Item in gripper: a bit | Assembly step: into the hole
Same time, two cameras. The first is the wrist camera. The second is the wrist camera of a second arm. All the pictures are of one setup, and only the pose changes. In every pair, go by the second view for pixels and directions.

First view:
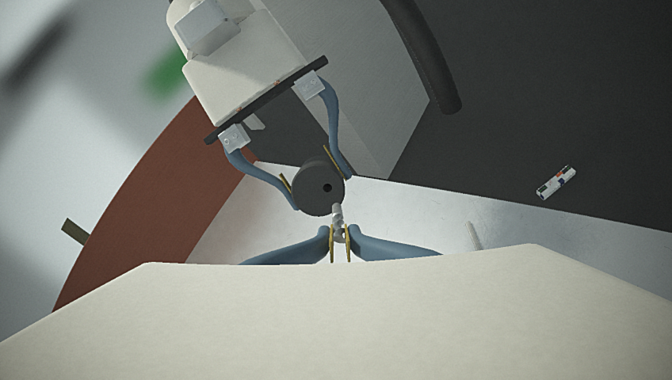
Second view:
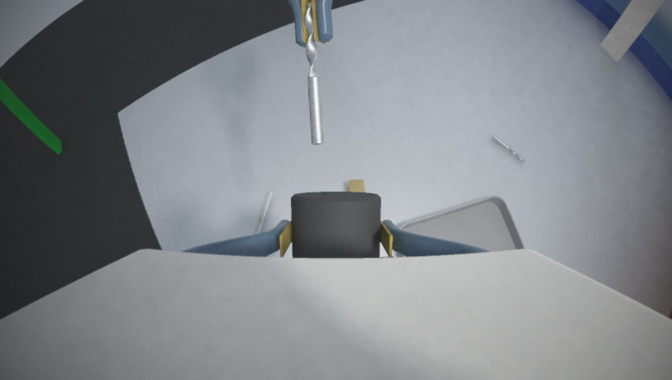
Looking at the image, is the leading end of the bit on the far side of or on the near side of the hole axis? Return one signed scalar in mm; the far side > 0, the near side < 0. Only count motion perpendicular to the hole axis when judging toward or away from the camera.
9.7
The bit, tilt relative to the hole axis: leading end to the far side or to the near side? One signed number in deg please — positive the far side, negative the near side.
5
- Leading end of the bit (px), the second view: (318,144)

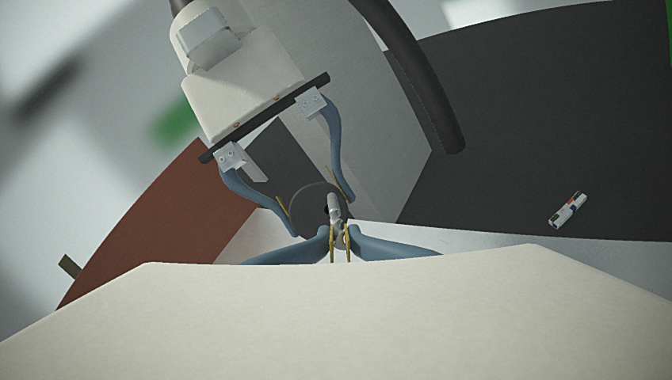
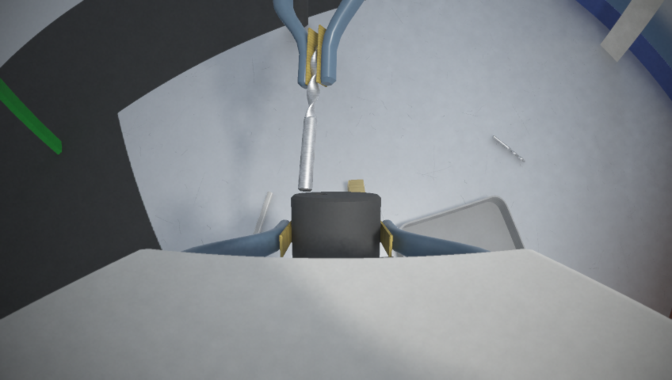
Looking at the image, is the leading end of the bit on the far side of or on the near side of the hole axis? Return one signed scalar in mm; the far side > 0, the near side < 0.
-5.7
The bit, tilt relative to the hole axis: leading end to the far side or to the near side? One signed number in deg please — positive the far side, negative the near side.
-12
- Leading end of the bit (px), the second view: (304,190)

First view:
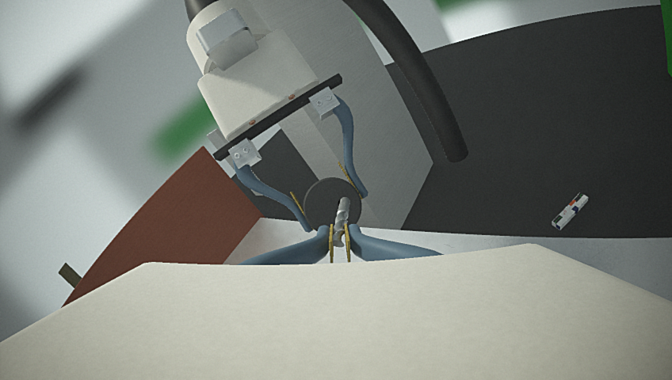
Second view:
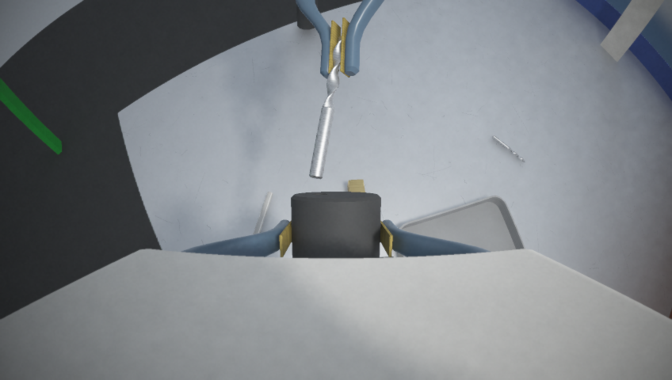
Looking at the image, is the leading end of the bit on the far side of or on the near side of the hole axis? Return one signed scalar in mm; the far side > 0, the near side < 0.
-0.5
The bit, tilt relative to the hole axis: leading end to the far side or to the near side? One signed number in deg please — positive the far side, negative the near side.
-7
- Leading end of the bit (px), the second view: (315,178)

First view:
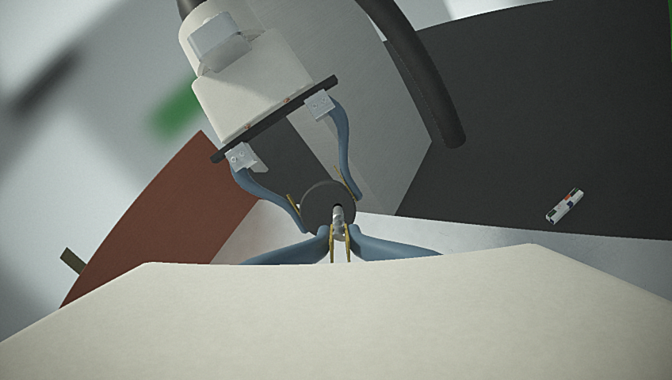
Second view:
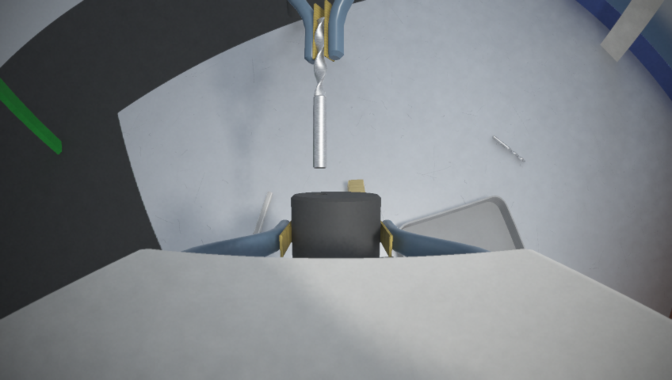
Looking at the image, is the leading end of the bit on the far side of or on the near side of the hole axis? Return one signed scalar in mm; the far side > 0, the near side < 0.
0.0
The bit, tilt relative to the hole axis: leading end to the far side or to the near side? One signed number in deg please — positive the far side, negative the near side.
0
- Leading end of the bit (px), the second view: (319,168)

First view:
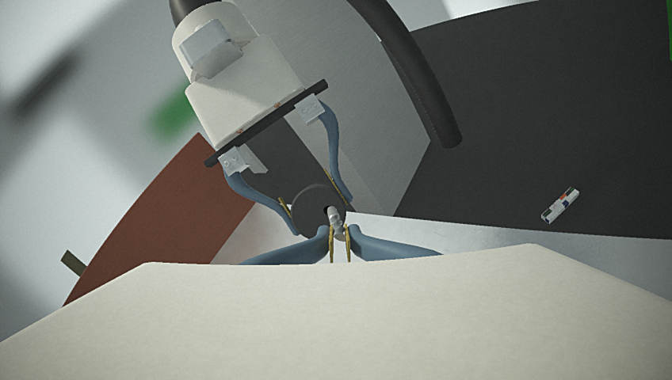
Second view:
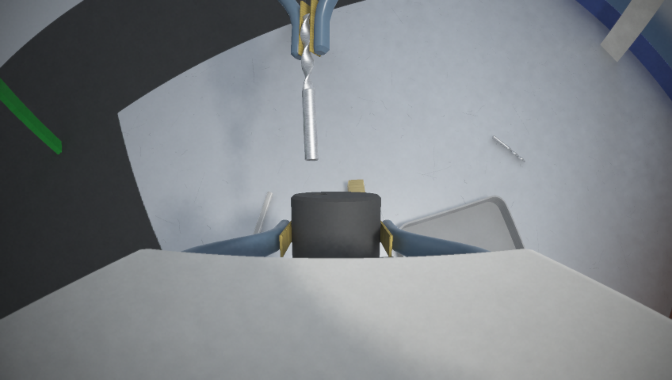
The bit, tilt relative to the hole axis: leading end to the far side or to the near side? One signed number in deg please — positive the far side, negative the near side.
-2
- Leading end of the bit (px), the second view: (311,160)
